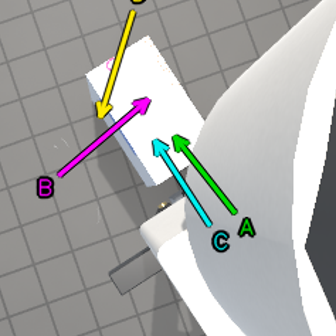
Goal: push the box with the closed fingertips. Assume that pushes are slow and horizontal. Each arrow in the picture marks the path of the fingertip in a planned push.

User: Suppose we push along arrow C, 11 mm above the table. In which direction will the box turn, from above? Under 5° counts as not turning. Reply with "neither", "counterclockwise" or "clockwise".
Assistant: neither
